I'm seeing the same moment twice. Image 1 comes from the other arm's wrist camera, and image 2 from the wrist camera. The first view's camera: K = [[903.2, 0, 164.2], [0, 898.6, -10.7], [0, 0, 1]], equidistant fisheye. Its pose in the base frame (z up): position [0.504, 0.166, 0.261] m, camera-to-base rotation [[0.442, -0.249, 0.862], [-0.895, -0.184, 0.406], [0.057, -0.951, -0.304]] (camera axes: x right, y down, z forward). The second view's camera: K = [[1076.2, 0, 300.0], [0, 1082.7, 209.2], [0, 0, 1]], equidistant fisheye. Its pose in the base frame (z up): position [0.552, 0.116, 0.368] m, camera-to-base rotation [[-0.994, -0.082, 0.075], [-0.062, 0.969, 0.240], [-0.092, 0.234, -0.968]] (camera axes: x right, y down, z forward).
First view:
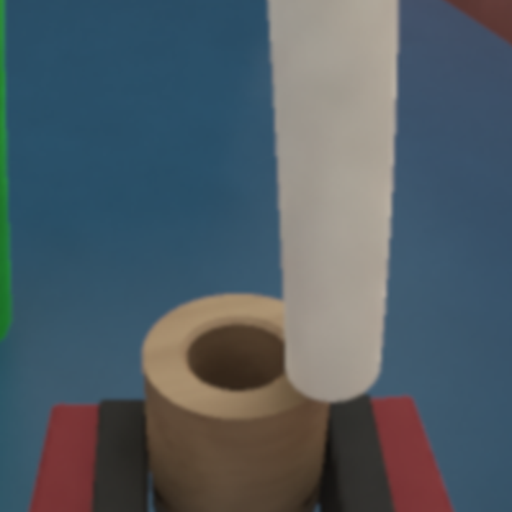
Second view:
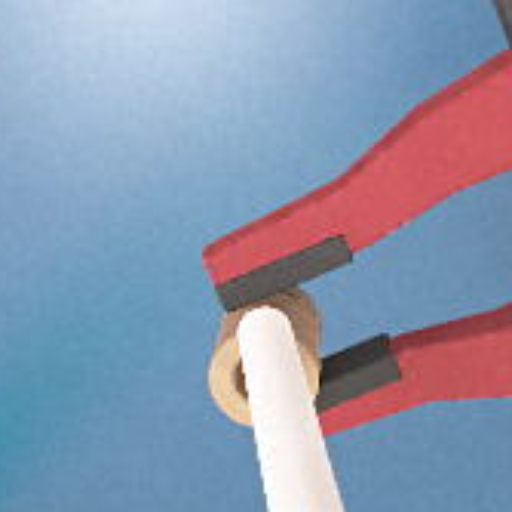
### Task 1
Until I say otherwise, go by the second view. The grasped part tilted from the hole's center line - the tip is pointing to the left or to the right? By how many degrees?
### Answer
Left, 10 degrees
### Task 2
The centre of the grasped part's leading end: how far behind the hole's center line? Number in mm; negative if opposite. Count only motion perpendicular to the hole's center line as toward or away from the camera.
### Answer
-9
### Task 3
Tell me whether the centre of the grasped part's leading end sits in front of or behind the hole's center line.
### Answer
In front
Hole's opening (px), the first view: (238, 351)
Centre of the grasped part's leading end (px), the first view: (332, 364)
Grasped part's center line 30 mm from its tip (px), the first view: (334, 104)
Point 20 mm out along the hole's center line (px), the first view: (240, 177)
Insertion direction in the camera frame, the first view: [0.03, 0.95, 0.32]
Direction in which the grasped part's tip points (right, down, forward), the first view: [0.11, 0.88, 0.46]
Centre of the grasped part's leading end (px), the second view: (264, 332)
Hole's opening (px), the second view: (263, 380)
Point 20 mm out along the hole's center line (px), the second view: (254, 440)
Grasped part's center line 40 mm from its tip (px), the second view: (294, 462)
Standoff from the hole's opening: 1 mm
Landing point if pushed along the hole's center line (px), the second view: (265, 328)
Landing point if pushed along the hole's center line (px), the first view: (331, 374)
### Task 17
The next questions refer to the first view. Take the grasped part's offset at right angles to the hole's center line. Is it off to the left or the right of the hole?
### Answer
right
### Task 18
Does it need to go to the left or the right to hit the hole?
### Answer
left
